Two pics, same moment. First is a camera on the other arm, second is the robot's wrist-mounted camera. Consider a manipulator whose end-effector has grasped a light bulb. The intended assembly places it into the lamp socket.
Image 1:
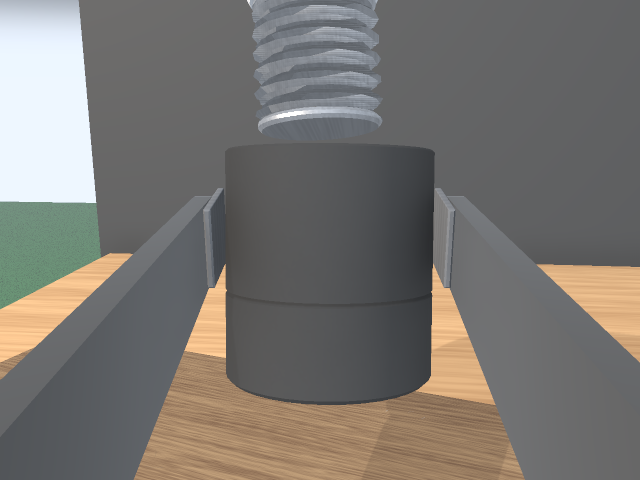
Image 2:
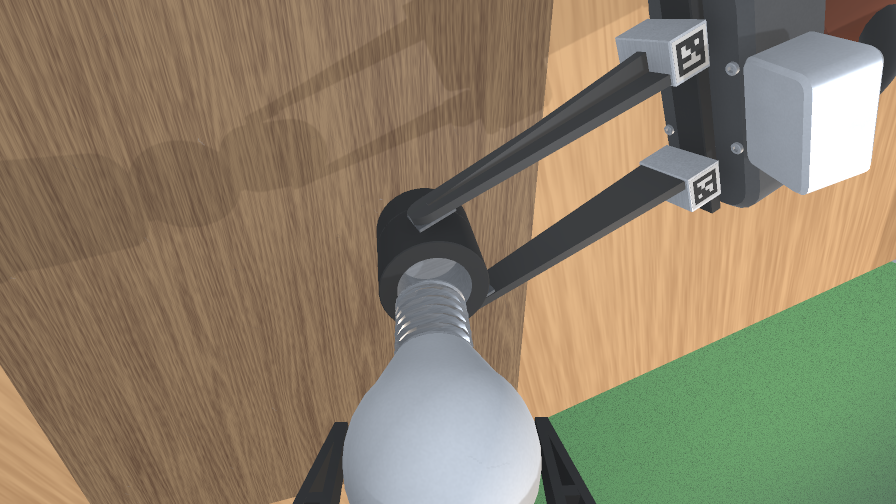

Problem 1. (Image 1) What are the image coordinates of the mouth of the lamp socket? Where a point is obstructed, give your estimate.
[330, 151]

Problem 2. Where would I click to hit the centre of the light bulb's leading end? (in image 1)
[320, 129]

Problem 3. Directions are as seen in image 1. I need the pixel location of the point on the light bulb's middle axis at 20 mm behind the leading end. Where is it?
[315, 31]

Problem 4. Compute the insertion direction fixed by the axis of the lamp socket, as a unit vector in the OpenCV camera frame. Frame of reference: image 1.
[-0.01, 1.00, 0.07]

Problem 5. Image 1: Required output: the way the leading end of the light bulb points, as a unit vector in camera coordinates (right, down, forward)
[0.05, 1.00, -0.02]

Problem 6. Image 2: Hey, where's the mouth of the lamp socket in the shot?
[434, 289]

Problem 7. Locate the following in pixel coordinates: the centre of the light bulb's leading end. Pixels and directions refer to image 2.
[430, 304]

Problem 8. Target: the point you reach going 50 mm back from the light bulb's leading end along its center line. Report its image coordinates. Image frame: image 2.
[440, 430]

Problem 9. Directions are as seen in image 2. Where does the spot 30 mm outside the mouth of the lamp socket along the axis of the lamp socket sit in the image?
[446, 347]

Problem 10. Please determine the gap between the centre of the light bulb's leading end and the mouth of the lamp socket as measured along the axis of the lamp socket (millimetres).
4 mm

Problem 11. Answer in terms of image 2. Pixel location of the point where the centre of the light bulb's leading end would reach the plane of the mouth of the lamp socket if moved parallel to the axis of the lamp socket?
[429, 296]

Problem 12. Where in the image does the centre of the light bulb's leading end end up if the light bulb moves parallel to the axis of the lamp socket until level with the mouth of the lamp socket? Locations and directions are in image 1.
[320, 152]

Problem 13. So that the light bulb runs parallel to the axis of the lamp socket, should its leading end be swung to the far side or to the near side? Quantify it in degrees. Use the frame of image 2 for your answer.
Far side, 4°

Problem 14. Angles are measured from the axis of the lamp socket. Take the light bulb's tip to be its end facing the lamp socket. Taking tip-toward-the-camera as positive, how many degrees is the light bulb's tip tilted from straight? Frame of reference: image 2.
4 degrees

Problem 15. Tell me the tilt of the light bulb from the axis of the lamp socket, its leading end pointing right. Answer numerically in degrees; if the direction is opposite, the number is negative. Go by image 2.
4

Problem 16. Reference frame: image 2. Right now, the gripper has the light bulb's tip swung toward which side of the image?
Right

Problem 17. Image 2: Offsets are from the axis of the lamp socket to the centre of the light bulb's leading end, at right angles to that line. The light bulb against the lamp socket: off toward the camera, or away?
away

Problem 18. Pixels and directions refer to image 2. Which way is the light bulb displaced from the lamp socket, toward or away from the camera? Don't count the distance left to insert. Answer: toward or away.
away

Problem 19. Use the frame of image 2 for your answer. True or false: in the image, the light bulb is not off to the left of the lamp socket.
False
